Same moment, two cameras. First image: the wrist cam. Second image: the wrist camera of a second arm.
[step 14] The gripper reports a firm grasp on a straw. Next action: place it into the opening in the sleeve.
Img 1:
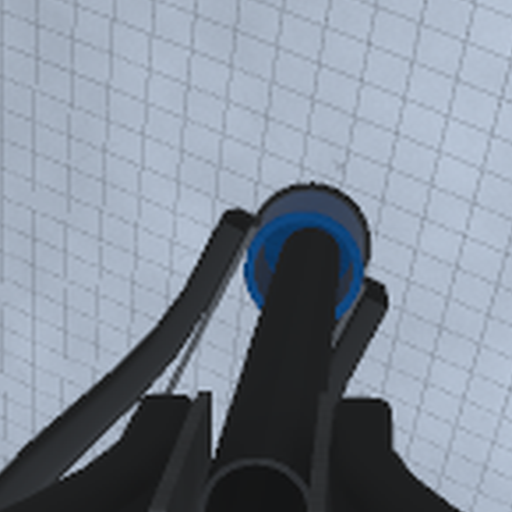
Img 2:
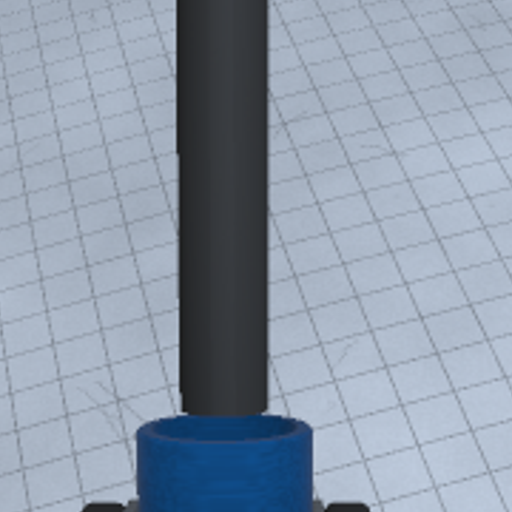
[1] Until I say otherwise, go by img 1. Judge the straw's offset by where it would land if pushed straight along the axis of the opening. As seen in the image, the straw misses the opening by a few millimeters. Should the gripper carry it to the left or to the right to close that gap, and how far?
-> To the left, 1.3 mm
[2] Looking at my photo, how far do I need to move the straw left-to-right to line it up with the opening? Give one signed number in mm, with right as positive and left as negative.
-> -1.3 mm
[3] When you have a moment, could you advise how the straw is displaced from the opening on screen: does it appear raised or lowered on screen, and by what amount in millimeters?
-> Raised, 2.7 mm
